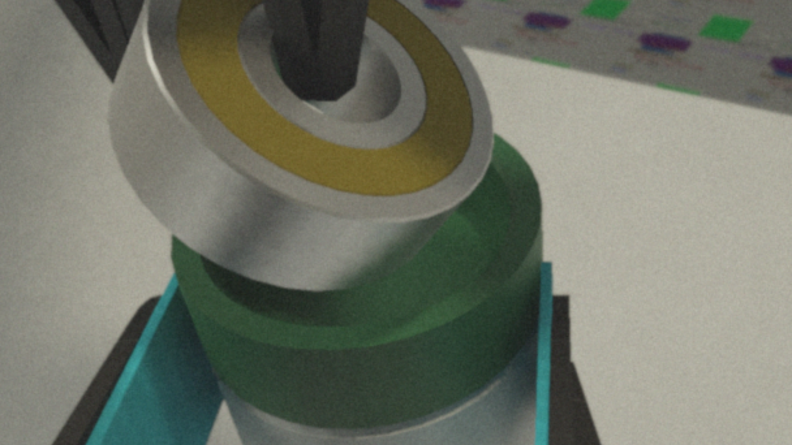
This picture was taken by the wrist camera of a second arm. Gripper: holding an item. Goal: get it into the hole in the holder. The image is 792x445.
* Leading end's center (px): (290, 144)
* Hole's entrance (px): (361, 209)
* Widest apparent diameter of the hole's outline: 308 px
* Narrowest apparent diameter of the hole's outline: 193 px
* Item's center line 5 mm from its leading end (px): (308, 115)
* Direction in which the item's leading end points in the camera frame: [-0.56, 0.55, 0.62]
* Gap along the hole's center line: 13.5 mm
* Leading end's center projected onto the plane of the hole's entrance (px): (313, 237)
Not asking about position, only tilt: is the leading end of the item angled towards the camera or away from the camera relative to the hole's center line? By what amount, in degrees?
Away, 19°
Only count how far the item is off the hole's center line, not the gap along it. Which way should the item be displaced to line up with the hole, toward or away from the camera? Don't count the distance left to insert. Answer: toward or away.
away
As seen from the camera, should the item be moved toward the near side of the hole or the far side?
far
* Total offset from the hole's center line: 6.8 mm
